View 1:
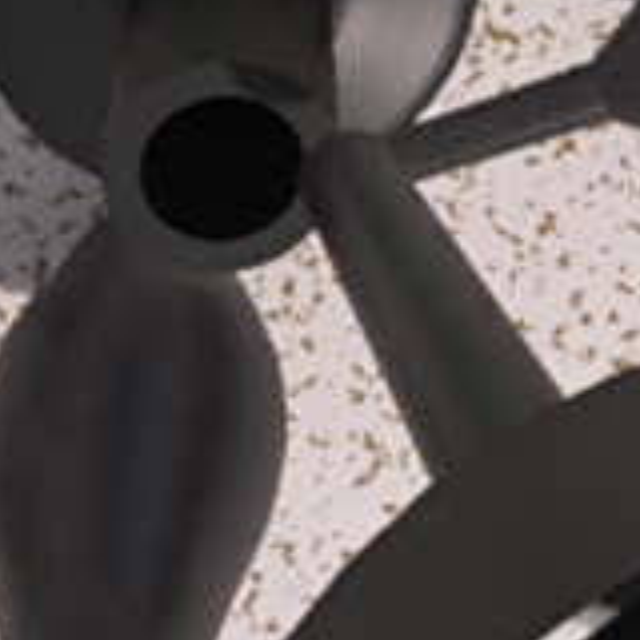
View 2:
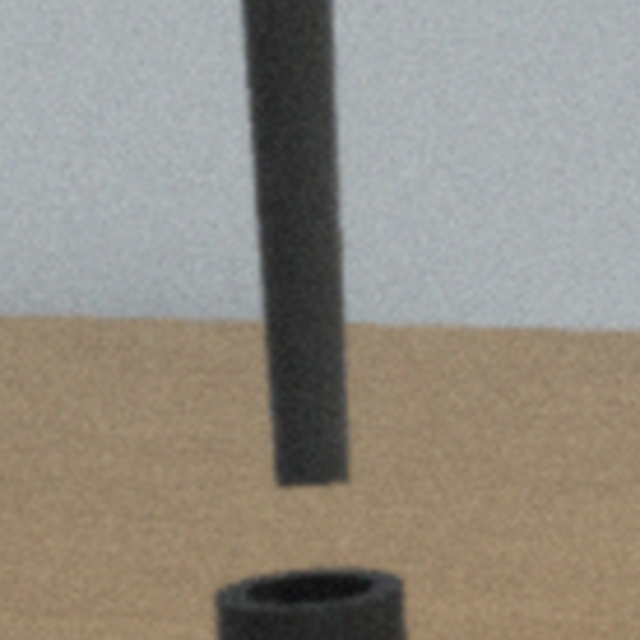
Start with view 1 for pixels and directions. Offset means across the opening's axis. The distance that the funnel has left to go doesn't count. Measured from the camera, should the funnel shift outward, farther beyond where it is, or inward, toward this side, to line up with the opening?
Outward
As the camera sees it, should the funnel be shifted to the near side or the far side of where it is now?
the far side
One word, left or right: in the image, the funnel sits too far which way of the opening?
right
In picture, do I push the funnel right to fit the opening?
No
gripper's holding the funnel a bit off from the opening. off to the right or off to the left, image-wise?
to the right
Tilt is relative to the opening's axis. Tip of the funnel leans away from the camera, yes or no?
Yes
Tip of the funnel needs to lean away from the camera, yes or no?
No
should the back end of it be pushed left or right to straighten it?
left
